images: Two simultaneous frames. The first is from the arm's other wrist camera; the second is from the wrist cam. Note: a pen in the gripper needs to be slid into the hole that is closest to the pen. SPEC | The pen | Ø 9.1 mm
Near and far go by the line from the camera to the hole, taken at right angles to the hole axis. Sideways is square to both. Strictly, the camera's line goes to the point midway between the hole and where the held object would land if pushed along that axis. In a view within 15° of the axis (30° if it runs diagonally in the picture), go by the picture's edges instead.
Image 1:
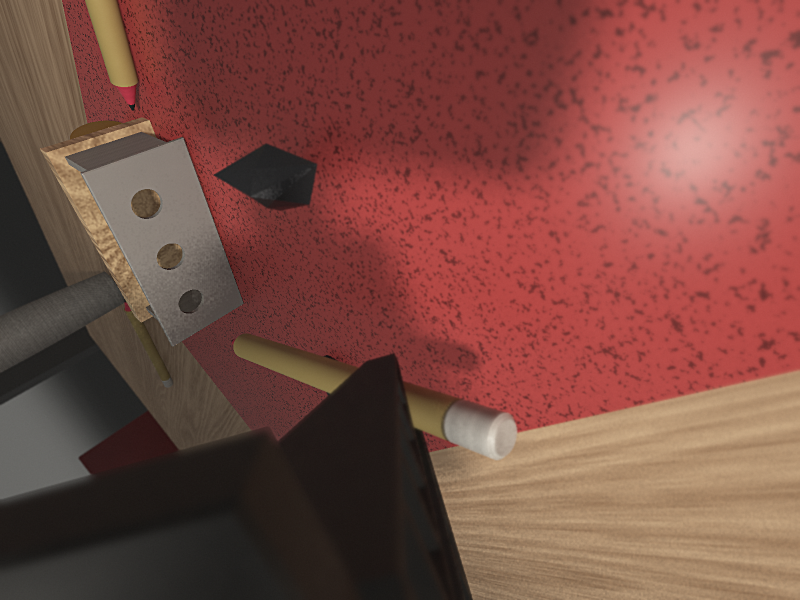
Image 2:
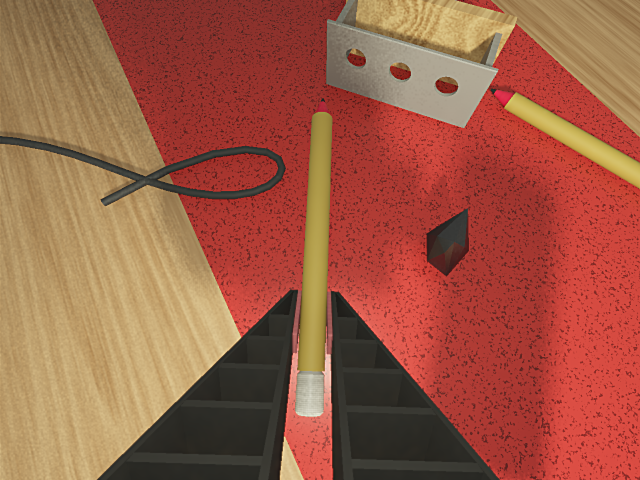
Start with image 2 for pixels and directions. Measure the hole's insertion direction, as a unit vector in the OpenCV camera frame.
[0.39, -0.86, 0.34]
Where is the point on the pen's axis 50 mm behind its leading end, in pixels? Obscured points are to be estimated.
(318, 196)
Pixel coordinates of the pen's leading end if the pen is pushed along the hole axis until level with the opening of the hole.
(346, 54)
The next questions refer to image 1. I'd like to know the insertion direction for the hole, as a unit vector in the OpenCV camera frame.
[-0.75, -0.38, 0.54]
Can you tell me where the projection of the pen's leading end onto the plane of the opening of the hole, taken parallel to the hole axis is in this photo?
(193, 310)
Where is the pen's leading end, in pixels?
(232, 341)
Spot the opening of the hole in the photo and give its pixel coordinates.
(191, 301)
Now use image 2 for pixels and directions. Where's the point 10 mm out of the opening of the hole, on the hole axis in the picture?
(347, 73)
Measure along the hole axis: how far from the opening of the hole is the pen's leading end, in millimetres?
29.5 mm
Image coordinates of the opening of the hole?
(355, 58)
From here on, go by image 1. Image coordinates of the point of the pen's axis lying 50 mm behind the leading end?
(299, 364)
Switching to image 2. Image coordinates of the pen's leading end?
(323, 98)
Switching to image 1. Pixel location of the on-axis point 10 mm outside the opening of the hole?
(204, 311)
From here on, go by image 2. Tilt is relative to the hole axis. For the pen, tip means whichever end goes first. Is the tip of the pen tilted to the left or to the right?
The tip is tilted to the left.
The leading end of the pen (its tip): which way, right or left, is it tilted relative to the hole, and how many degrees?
Left, 20°
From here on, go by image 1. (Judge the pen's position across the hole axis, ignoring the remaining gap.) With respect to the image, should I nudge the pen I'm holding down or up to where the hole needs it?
up
